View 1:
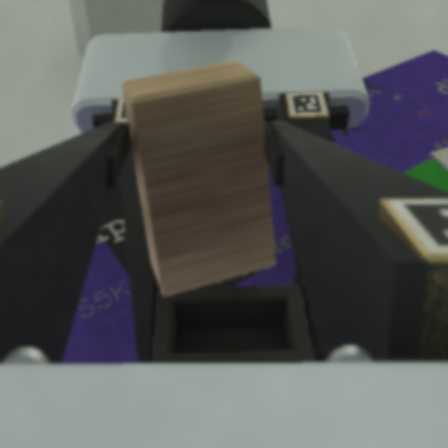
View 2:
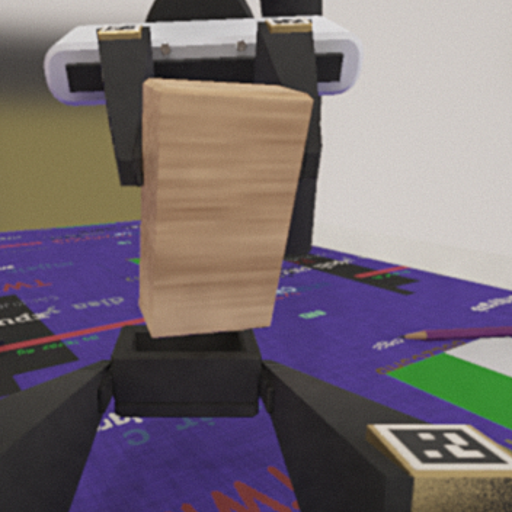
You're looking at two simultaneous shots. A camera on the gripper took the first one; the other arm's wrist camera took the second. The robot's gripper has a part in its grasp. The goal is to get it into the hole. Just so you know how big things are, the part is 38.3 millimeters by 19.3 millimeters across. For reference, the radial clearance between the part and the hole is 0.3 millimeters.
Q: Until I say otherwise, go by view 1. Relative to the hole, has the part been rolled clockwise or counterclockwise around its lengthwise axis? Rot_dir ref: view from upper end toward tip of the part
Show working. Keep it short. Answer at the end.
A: Across its tip, its midline runs from [161, 281] to [261, 253]
Matched to the hole, that would run from [160, 271] to [265, 262]
So it's rolled about 17° counterclockwise
Final answer: Counterclockwise
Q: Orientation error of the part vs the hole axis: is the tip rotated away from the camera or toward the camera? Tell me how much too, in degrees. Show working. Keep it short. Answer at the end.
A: Tip at [212, 266]
50 mm back along its center line: [195, 131]
If it were straight, that would be at [207, 146]
The difference has a component of 18.0 px away from the camera
At about 1.9 px/mm, that's 18.0 / 1.9 = 9.5 mm
Its upper end leans asin(9.5 / 50) = 11° that way, so its tip points toward the camera
Final answer: 11 deg toward
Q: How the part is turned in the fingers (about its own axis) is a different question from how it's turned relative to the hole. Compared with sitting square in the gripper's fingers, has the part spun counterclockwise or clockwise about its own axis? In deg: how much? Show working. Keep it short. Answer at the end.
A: Across its tip, its midline runs from [161, 281] to [261, 253]
Square in the fingers, that would run from [160, 271] to [265, 261]
So it's rolled about 16° counterclockwise
Final answer: 16 deg counterclockwise
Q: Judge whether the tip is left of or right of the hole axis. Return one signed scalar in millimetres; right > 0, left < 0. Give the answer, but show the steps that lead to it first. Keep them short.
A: Tip at [212, 266], hole at [231, 323]
Gap along the axis ≈ 12.6 mm
Pushed straight in, it lands at [213, 292]
Its miss has a component of 16.5 px left
Scale that way ≈ 2.95 px/mm
Offset = 16.5 / 2.95 = 5.6 mm
Final answer: -5.6
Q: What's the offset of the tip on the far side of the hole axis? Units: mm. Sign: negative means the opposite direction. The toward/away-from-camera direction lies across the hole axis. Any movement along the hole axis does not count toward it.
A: +12.9
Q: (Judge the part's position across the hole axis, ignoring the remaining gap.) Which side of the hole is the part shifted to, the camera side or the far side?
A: The far side, 12.9 mm.
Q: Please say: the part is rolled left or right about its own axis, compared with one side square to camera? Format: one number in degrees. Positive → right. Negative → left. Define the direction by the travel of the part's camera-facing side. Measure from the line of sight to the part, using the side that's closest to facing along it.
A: +13
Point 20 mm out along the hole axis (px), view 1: [230, 281]
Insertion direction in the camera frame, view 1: [0.04, 0.86, 0.51]
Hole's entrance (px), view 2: [186, 339]
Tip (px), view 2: [203, 318]
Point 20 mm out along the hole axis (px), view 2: [186, 286]
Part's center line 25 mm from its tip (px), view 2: [210, 246]
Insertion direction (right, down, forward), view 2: [0.00, 0.93, 0.36]
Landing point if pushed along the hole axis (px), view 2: [202, 354]
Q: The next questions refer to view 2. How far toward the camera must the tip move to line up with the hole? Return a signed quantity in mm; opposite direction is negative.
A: -12.9
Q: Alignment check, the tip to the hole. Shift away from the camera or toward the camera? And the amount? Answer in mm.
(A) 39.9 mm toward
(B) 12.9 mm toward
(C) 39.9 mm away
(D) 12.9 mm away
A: D
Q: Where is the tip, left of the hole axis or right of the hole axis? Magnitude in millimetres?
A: 5.6 mm right
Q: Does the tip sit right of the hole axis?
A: Yes
